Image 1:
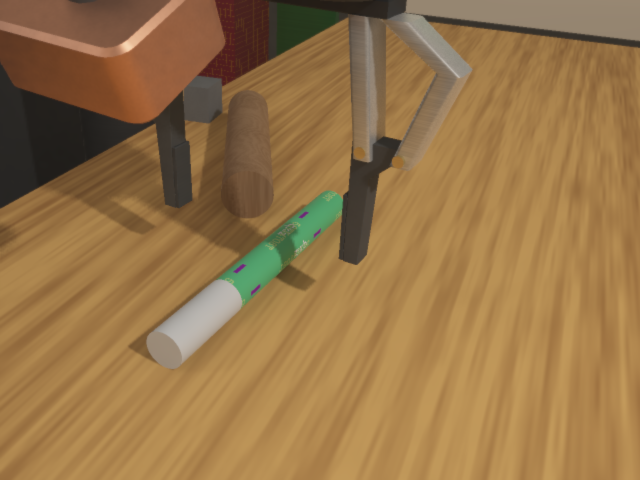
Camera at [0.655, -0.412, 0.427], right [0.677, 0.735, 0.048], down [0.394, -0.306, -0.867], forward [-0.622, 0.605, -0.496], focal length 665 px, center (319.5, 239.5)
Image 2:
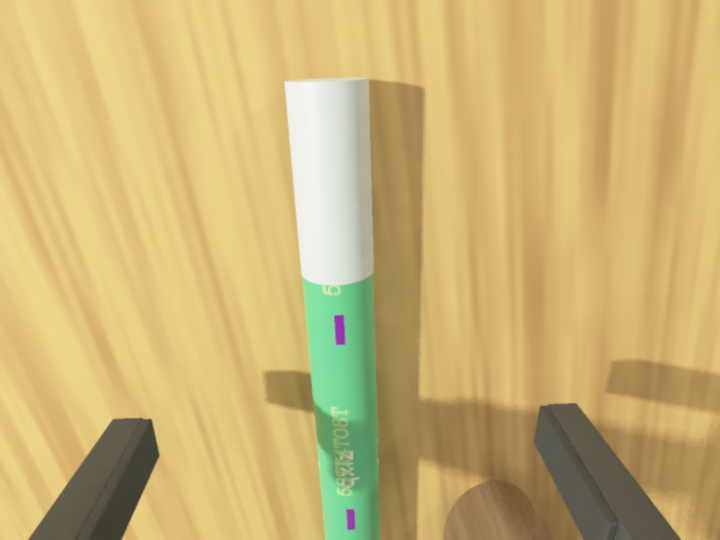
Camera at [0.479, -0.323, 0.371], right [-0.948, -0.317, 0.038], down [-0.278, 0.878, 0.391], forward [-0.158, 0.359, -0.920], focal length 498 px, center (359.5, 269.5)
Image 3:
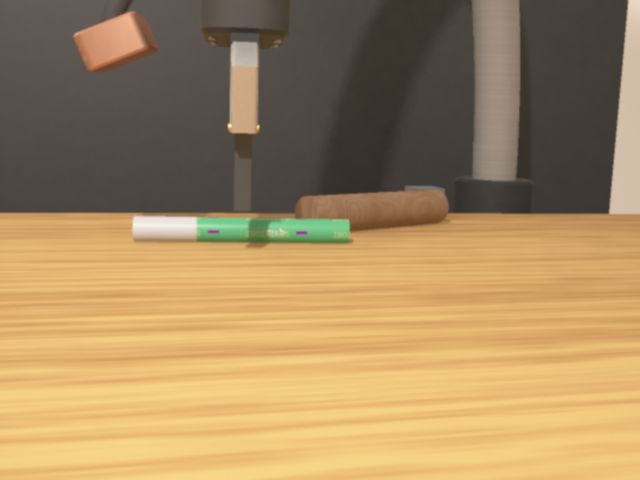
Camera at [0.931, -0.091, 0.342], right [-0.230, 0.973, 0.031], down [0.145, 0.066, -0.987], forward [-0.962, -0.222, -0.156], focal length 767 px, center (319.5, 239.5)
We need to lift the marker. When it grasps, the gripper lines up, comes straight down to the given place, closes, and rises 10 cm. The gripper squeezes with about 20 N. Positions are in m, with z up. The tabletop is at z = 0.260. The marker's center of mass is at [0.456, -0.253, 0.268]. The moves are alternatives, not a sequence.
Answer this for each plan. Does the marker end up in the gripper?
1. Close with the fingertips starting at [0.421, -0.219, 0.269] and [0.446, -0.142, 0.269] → No
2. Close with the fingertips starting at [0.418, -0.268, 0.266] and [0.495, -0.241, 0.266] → Yes
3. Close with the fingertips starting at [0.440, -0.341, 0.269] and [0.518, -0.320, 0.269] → No
